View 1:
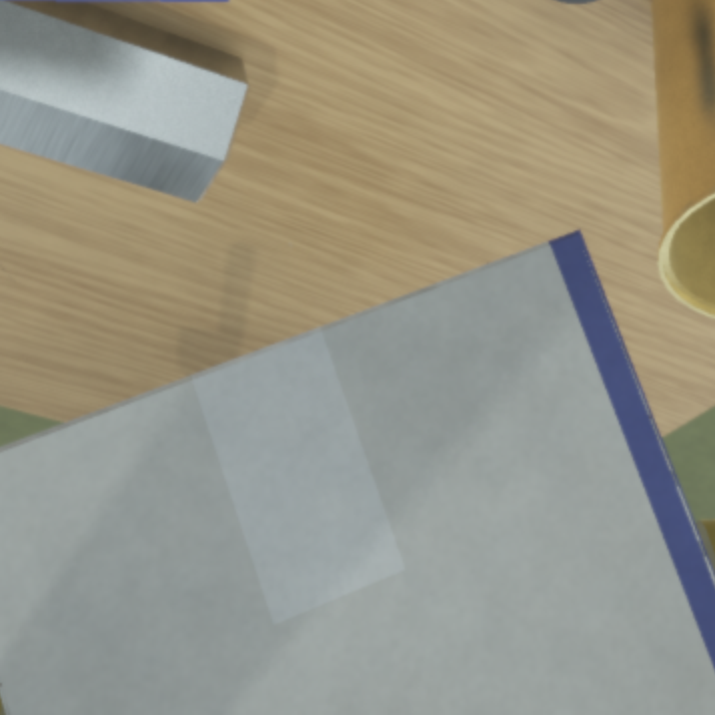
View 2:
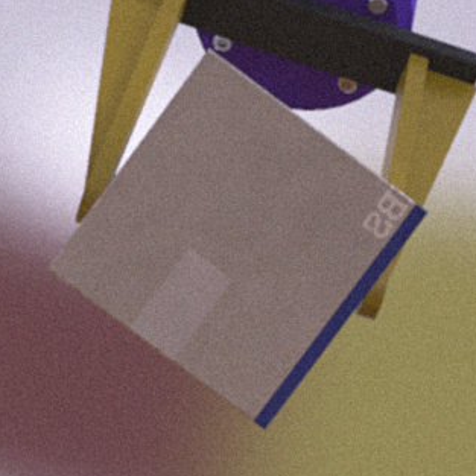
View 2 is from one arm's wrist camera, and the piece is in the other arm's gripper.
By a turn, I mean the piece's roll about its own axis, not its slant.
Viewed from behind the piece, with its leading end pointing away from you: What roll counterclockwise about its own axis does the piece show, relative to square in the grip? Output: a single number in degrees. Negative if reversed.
18

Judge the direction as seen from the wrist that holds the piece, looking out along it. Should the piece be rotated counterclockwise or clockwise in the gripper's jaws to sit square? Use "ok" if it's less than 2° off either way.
clockwise

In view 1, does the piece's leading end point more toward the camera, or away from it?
away

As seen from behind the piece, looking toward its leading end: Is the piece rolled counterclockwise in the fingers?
yes

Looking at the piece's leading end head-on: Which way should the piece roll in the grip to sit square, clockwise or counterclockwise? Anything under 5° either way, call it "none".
counterclockwise
